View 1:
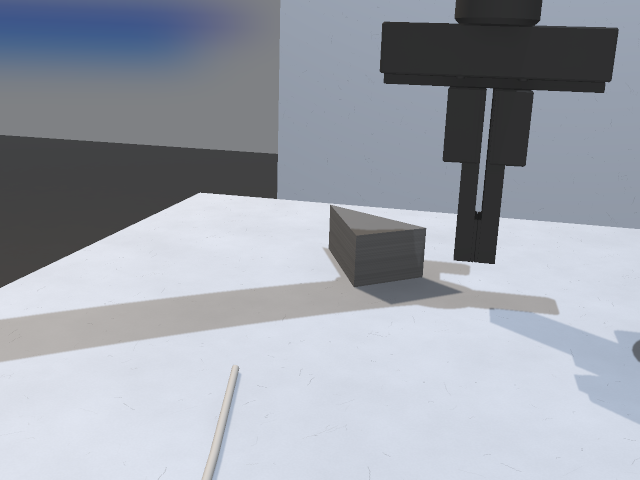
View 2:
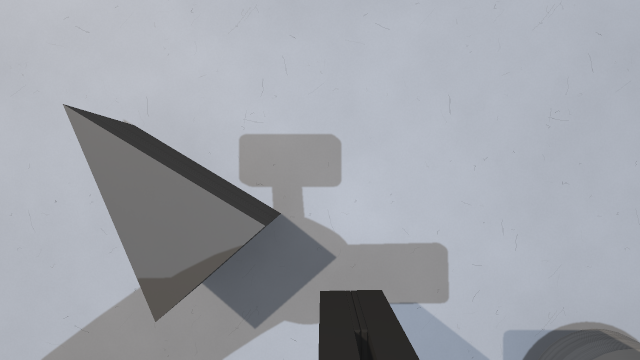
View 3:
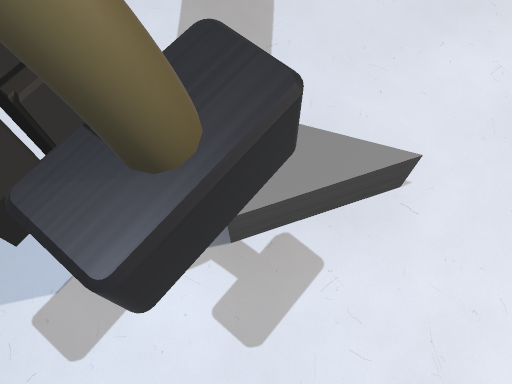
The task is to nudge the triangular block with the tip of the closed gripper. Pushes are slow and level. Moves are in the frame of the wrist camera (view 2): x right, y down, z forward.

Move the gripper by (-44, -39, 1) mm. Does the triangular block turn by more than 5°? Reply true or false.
true

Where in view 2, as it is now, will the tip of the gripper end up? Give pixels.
(240, 220)

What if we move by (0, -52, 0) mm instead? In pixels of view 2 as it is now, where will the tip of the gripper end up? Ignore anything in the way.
(351, 188)
